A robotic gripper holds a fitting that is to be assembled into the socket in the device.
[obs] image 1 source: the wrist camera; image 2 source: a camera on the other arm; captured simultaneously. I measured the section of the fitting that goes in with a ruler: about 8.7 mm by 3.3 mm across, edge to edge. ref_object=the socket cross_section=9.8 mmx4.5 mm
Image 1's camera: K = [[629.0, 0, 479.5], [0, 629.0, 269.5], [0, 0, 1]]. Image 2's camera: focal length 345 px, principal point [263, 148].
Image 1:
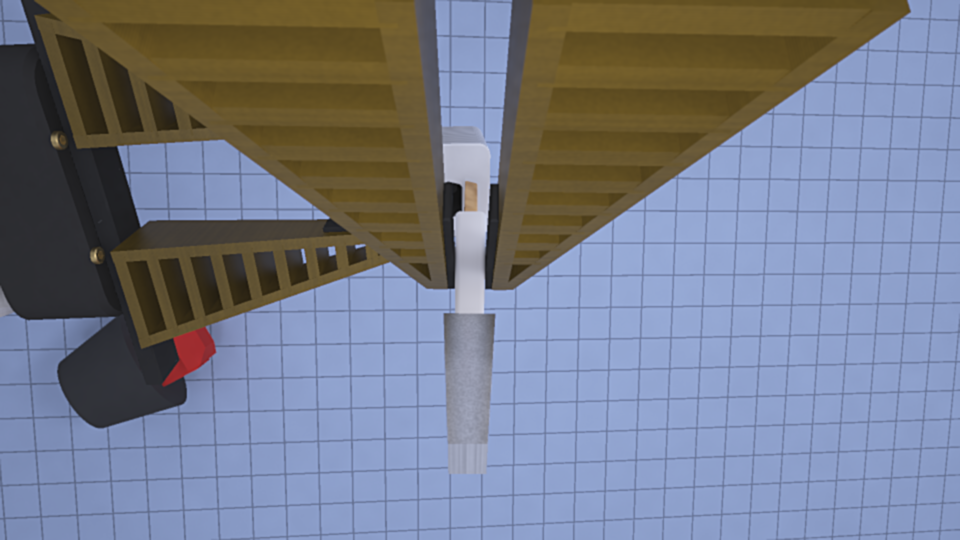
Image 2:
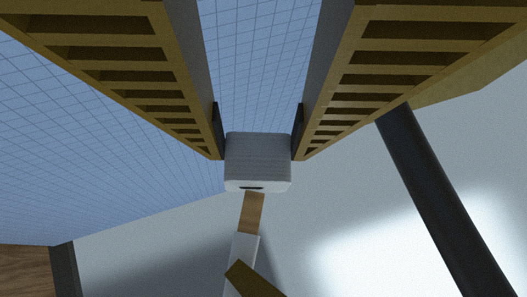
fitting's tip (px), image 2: [255, 192]
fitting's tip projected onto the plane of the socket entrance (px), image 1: [470, 193]
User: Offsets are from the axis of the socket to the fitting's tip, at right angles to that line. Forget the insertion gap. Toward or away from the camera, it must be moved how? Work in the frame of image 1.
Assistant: Away from the camera
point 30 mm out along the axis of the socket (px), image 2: [249, 263]
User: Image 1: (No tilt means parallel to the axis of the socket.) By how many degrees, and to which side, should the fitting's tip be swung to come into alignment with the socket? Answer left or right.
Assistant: 7.0 degrees, left
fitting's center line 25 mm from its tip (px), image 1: [470, 245]
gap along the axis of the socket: 1.0 mm
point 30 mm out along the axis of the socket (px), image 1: [460, 243]
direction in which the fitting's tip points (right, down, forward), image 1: [-0.01, -0.59, 0.81]
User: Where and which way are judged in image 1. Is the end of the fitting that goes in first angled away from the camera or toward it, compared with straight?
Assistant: toward
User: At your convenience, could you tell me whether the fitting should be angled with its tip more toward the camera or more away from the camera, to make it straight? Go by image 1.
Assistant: Away
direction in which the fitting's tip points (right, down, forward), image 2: [0.18, -0.91, 0.39]
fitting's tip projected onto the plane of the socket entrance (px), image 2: [255, 190]
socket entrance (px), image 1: [453, 199]
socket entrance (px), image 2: [251, 188]
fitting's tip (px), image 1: [471, 194]
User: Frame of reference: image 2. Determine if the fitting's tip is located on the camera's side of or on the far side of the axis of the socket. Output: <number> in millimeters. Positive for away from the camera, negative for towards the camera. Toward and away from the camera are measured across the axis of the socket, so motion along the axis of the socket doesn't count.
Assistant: 4.9
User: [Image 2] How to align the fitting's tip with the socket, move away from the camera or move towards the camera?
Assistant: towards
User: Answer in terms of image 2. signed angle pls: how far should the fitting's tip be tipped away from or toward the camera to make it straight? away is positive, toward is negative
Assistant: -5.5°
